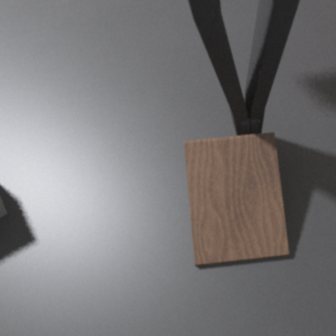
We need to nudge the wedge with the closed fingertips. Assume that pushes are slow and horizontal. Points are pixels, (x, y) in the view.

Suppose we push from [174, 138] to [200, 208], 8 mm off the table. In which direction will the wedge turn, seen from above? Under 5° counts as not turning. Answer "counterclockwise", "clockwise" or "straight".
counterclockwise
